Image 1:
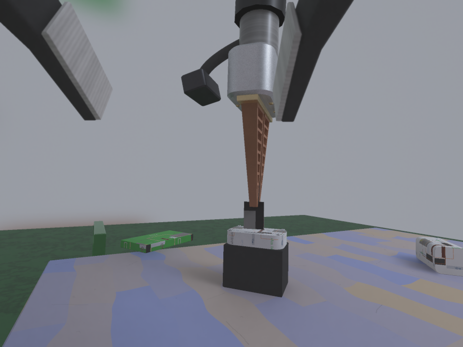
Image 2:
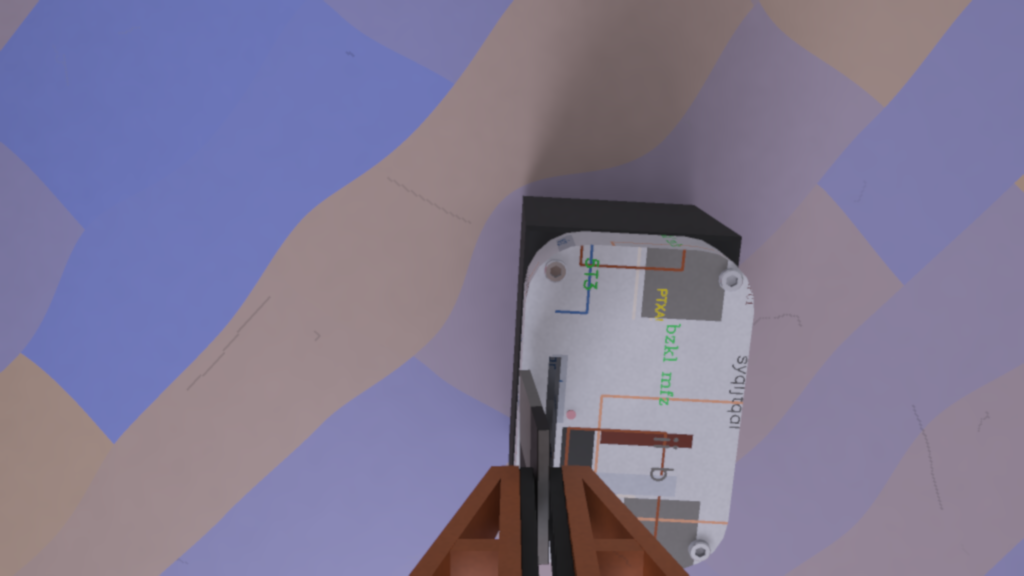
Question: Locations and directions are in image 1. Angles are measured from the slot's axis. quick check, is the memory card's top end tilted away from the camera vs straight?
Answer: yes
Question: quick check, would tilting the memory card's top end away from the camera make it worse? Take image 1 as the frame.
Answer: yes
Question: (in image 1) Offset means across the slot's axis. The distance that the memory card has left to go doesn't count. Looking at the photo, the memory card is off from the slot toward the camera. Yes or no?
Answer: Yes
